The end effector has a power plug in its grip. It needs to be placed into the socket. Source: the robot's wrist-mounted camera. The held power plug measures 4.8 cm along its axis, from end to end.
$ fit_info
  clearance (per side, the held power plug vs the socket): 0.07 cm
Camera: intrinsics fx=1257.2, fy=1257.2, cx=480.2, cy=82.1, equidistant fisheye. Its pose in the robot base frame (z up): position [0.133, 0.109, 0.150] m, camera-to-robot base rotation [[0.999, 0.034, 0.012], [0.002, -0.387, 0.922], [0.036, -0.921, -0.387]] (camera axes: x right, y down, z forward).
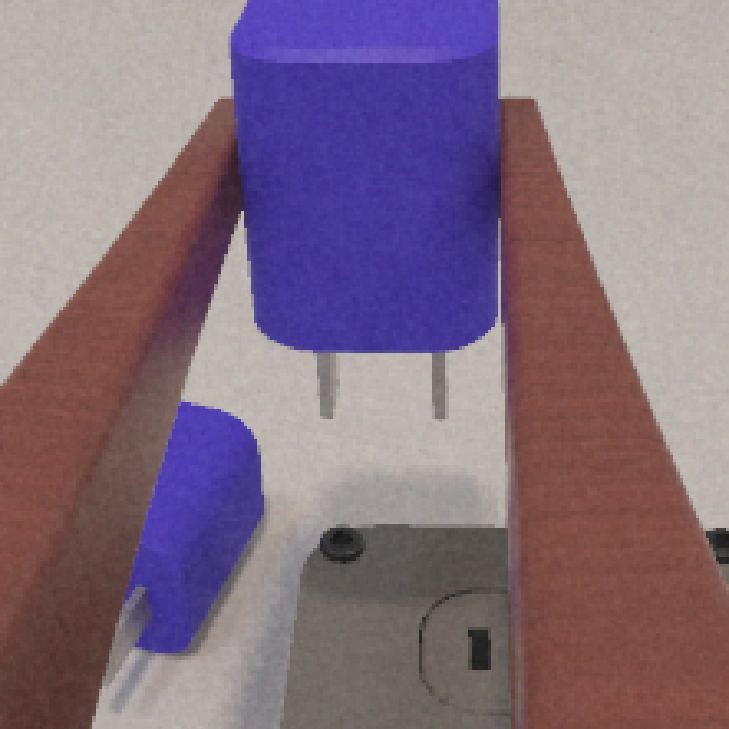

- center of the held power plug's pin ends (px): (385, 404)
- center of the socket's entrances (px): (527, 649)
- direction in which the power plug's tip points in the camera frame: [0.00, 0.92, 0.39]
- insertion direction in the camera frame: [-0.04, 0.92, 0.39]
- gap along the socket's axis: 41.0 mm
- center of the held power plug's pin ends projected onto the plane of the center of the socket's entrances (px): (388, 641)
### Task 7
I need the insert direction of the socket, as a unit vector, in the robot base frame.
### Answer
[0.00, 0.00, -1.00]
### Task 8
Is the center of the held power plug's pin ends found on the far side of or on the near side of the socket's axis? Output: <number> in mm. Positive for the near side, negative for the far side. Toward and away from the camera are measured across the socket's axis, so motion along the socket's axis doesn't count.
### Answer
-0.5
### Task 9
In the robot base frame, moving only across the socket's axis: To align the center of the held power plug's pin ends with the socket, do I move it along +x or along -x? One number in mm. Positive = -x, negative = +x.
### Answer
-18.7
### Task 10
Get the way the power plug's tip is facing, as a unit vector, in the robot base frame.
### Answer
[0.04, 0.00, -1.00]
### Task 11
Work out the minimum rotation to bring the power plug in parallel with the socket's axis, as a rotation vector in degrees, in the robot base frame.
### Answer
[0, 2, 0]
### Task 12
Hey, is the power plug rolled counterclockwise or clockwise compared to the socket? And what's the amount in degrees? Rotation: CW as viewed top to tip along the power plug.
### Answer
clockwise, 1°
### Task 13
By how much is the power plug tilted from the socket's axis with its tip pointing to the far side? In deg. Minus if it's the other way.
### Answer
0
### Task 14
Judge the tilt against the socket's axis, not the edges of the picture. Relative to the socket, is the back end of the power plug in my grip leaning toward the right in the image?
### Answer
No
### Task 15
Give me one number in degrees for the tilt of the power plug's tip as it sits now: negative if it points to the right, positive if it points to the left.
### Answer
-2°
